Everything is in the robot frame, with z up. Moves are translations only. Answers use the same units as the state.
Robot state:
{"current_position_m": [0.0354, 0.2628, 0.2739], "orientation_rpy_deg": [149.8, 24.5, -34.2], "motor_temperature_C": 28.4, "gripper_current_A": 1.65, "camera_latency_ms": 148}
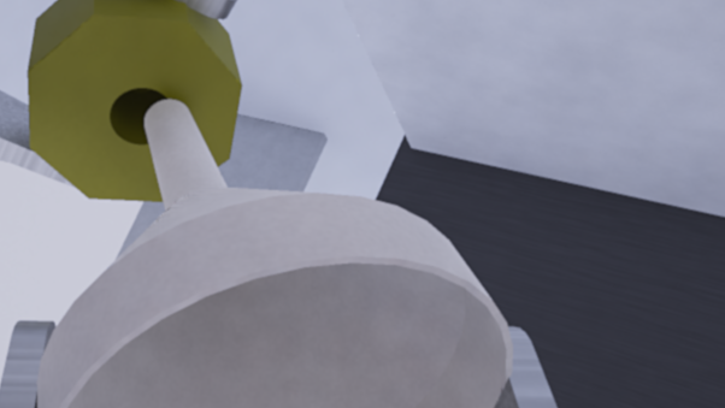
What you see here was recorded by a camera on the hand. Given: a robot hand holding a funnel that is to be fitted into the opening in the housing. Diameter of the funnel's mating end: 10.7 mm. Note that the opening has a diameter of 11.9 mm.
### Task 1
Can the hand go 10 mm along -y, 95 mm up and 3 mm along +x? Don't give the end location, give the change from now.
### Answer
[0.0030, -0.0100, 0.0950]
